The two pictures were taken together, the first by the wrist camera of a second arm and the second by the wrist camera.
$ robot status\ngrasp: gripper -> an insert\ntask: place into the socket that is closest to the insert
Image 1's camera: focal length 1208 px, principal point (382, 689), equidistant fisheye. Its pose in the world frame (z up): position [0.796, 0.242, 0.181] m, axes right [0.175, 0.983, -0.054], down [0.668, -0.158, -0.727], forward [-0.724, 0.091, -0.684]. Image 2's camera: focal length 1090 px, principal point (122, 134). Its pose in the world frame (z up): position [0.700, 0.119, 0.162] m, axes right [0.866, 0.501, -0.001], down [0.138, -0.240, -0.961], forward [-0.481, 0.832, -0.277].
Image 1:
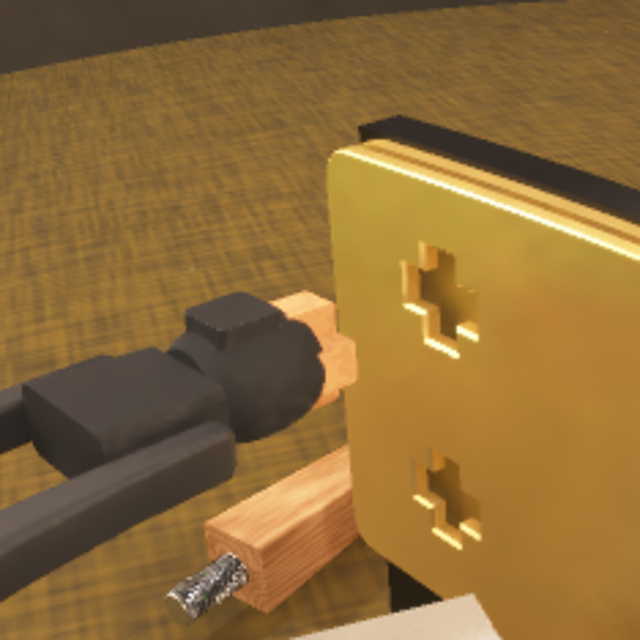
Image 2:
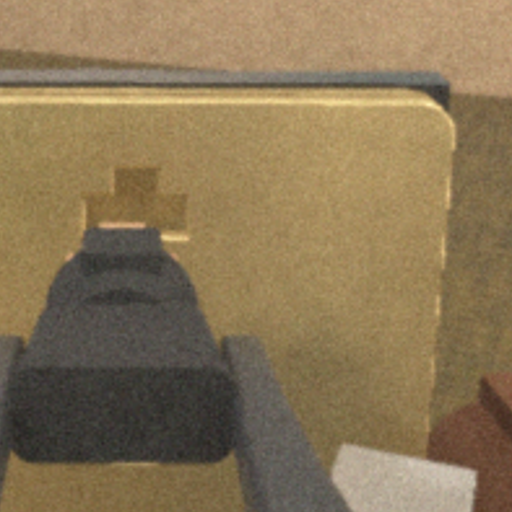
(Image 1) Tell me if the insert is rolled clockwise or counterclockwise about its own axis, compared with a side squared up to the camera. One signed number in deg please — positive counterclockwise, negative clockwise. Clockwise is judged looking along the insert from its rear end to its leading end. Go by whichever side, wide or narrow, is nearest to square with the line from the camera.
-30.3

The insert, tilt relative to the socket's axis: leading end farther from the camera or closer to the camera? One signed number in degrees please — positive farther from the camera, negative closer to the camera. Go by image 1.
2.5

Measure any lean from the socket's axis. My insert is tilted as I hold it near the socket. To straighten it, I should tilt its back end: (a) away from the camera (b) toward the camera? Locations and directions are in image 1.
a

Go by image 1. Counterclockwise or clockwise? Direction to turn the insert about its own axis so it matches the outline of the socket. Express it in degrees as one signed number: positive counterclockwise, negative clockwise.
0.0

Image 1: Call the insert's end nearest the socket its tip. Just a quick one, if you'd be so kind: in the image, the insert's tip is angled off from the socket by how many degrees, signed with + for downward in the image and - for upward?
+1.5°

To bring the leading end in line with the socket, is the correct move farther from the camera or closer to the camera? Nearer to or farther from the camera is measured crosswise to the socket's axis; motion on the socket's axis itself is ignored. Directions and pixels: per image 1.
Closer

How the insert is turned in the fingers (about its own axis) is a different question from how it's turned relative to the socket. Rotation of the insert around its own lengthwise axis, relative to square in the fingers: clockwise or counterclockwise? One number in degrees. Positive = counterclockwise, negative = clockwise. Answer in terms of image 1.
0.0
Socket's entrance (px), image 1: (438, 299)
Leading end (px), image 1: (324, 344)
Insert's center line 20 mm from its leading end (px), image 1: (222, 382)
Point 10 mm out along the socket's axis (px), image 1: (393, 317)
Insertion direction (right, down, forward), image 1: [0.78, -0.46, 0.43]
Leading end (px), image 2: (122, 273)
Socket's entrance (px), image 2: (135, 216)
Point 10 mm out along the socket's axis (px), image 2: (134, 237)
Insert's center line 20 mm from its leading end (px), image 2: (122, 322)
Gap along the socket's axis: 23 mm
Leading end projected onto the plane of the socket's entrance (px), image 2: (125, 222)
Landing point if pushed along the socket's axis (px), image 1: (431, 302)

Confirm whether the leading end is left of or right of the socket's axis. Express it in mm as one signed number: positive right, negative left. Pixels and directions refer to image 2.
-2
